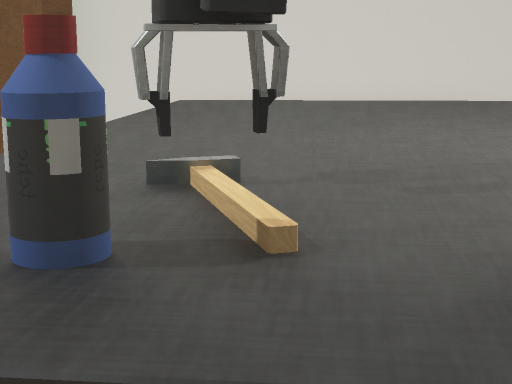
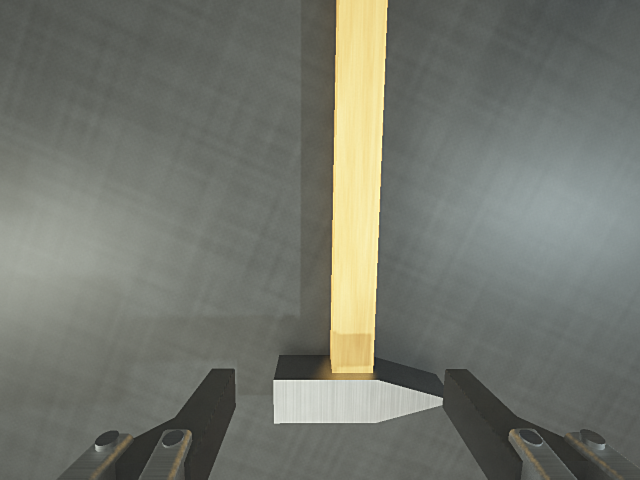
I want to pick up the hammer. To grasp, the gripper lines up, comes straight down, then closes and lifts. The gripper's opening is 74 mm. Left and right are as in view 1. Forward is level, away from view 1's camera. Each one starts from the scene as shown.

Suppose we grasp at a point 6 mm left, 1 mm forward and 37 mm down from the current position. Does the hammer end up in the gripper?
Yes

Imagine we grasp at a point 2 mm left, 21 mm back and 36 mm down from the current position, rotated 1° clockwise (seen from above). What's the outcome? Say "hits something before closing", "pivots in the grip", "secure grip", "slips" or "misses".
secure grip

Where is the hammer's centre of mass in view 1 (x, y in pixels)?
(206, 174)

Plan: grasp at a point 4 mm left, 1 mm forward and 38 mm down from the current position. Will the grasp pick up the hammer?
Yes.

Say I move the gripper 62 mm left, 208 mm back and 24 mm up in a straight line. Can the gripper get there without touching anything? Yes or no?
No

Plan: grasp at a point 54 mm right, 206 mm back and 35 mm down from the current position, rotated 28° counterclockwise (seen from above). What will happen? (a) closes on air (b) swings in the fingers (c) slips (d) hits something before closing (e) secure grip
b

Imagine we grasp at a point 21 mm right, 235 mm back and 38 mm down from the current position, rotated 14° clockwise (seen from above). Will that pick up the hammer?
No.

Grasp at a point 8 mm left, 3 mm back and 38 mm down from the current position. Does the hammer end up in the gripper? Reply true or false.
true

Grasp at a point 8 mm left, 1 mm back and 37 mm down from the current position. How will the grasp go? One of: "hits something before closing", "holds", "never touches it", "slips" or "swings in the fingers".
holds

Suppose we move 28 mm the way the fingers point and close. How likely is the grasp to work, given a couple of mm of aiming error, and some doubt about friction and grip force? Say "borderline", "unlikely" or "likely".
borderline
